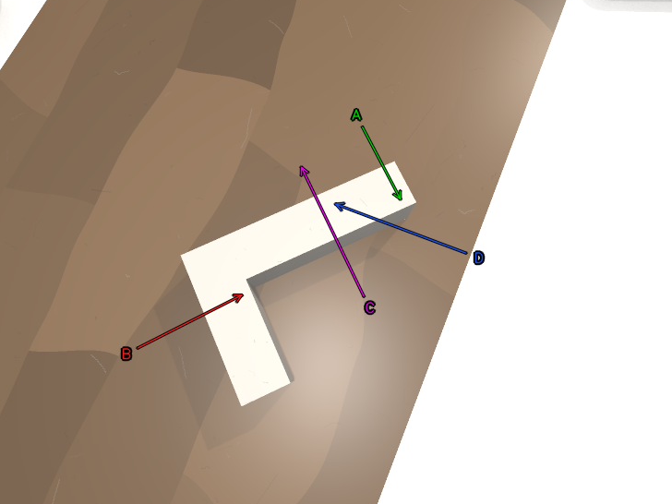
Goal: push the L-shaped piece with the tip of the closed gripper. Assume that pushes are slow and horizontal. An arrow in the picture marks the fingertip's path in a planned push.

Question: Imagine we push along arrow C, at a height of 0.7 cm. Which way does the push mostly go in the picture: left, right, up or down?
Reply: up

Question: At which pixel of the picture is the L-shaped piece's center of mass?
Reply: (285, 267)

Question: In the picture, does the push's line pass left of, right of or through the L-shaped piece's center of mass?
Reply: Right of it

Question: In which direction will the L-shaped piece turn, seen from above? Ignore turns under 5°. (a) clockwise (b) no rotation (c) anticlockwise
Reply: c
